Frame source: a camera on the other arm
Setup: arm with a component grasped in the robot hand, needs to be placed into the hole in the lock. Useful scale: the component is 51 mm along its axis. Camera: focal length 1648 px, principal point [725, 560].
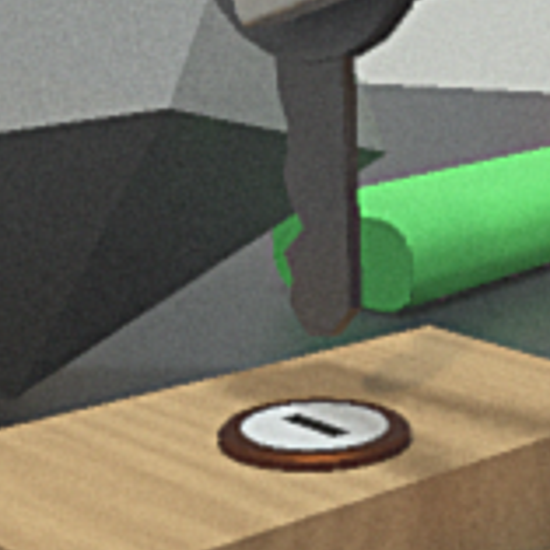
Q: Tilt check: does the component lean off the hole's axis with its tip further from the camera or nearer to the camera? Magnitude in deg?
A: 8° nearer

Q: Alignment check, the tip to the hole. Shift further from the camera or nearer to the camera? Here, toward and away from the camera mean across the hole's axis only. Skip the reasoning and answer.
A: nearer

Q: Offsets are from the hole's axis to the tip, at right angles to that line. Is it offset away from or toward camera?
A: Away

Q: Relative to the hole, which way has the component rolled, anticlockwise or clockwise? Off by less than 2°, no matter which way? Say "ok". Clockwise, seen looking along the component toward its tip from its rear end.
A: anticlockwise

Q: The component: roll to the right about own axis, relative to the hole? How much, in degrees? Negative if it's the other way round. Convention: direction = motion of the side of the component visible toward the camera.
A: 12

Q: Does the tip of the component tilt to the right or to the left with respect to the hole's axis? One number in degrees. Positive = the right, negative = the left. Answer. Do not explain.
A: -1

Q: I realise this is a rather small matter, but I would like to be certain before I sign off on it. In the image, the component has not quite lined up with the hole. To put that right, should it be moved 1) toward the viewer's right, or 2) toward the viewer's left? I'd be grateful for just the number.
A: 2

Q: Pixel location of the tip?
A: [324, 335]

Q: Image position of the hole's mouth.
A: [315, 425]

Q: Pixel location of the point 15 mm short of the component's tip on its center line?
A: [319, 180]

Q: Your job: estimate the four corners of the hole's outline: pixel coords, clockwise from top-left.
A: [278, 418], [298, 413], [353, 432], [333, 438]

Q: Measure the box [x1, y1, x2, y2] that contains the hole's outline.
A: [278, 413, 353, 438]

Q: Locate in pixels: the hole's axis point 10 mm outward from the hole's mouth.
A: [310, 326]

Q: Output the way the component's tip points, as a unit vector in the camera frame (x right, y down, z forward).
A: [-0.03, 0.96, 0.27]

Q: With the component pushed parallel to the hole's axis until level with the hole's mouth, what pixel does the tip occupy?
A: [328, 411]

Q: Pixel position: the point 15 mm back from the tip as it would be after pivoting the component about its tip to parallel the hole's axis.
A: [317, 182]

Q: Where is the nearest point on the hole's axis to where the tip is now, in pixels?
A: [311, 347]
